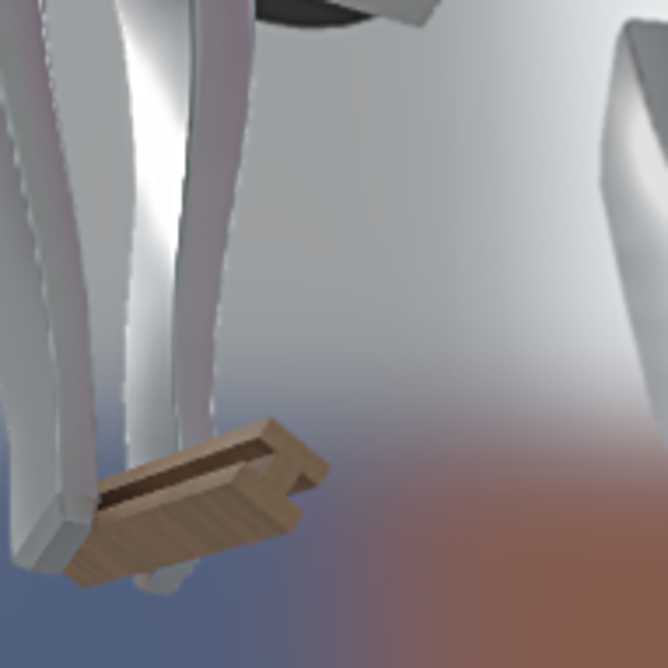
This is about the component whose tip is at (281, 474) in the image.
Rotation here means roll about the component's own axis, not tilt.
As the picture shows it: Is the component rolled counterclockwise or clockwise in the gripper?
clockwise
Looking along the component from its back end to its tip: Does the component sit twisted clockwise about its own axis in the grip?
no
